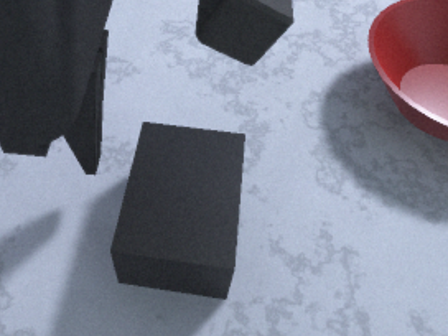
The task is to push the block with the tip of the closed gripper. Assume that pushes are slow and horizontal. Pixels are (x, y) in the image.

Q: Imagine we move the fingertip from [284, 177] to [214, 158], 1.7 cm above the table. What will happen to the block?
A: It slides, and turns counterclockwise by about 20° (seen from above).
